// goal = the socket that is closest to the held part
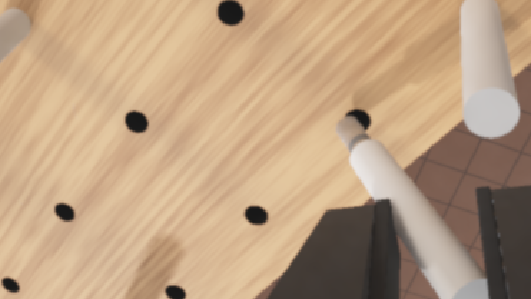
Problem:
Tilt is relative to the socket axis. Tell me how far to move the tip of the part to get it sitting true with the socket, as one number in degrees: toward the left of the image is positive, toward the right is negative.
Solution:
-28.1°

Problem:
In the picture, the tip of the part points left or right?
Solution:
left

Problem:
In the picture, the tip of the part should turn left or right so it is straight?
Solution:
right

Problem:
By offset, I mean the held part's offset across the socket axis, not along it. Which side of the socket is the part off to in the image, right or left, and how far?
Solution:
Left, 2 mm

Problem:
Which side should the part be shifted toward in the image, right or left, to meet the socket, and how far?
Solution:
Right, 2 mm

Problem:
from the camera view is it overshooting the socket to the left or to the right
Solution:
to the left
